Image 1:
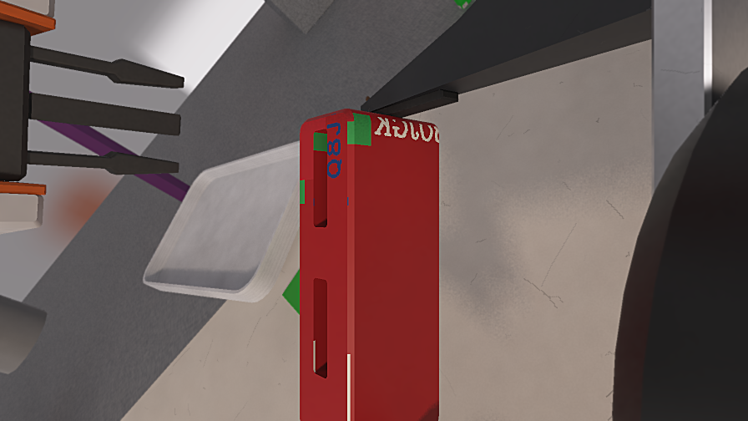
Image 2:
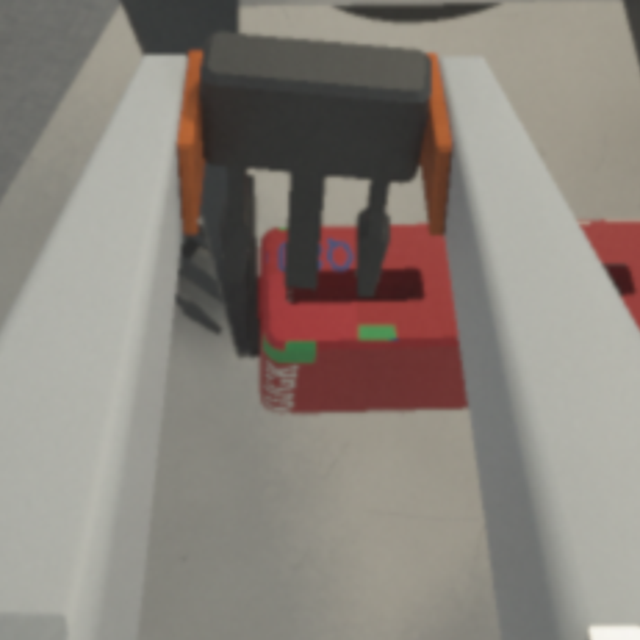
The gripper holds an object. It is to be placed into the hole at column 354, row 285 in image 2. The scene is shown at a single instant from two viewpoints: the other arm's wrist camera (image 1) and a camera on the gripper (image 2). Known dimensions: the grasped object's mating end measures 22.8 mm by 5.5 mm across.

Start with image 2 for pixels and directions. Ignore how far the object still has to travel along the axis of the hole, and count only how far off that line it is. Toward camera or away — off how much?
14.2 mm toward the camera.

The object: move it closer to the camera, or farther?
Farther

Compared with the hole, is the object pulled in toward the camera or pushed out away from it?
Pulled in

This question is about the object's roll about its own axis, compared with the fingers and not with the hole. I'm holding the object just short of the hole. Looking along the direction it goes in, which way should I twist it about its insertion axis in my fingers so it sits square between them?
Counterclockwise

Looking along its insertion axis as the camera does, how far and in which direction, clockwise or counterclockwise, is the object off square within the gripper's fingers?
It's 5° clockwise off square in the fingers.

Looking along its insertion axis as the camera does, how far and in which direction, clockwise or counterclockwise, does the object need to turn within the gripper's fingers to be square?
It needs to turn 5° counterclockwise in the fingers.

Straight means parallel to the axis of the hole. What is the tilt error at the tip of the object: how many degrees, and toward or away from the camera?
6° toward the camera

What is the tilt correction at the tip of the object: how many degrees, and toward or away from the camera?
6° away from the camera

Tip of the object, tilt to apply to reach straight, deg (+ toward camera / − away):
-6°

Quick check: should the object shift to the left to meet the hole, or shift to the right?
It should shift to the right.

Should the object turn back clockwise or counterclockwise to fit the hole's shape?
counterclockwise

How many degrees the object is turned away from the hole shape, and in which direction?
8° clockwise

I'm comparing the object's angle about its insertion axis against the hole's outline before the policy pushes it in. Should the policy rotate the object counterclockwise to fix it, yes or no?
Yes.
